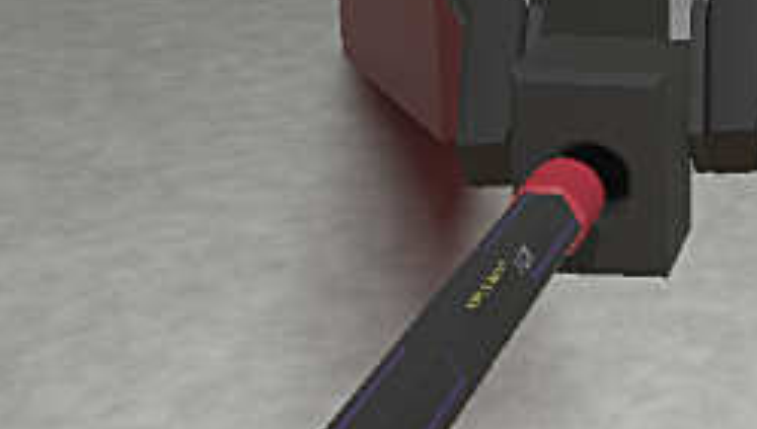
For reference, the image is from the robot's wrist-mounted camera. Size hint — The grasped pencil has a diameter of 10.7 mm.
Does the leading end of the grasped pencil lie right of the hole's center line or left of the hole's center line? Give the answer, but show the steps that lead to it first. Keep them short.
Leading end at [567, 192], hole at [588, 183]
Gap along the axis ≈ 5.2 mm
Pushed straight in, it lands at [576, 180]
Its miss has a component of 12.5 px left
Scale that way ≈ 6.93 px/mm
Offset = 12.5 / 6.93 = 1.8 mm
Answer: left

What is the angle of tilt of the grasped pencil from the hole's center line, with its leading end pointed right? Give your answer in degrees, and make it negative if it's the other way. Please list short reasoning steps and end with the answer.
Leading end at [567, 192]
50 mm back along its center line: [454, 344]
If it were straight, that would be at [454, 344]
The difference has a component of 0.0 px right
At about 9.18 px/mm, that's 0.0 / 9.18 = 0.0 mm
Its back end leans asin(0.0 / 50) = 0° that way
Answer: 0

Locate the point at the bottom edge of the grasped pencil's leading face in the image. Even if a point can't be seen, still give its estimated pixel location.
[568, 221]

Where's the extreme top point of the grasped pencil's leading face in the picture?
[565, 163]

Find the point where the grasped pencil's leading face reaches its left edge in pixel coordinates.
[536, 192]

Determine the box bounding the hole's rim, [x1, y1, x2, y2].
[549, 145, 628, 221]

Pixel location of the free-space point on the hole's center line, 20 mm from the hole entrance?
[553, 233]

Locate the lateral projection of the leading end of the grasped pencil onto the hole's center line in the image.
[580, 195]
